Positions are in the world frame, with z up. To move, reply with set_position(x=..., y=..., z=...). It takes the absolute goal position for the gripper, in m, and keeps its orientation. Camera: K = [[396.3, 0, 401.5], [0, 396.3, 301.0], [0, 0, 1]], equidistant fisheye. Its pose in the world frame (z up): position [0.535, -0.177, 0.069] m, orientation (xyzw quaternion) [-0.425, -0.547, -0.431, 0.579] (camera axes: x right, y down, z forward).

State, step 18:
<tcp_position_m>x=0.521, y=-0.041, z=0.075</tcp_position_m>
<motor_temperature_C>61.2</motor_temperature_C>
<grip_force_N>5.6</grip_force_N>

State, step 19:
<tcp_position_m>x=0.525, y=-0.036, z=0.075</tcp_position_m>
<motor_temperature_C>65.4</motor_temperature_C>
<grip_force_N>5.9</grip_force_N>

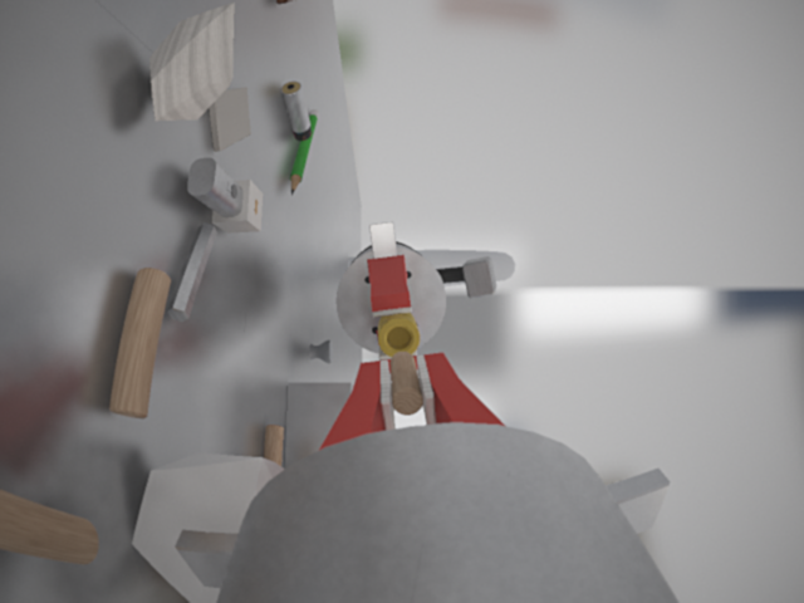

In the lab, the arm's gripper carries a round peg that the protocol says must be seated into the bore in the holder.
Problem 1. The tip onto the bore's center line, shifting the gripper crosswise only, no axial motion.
set_position(x=0.520, y=-0.038, z=0.074)
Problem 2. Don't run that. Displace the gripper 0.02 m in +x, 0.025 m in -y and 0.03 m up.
set_position(x=0.545, y=-0.061, z=0.105)
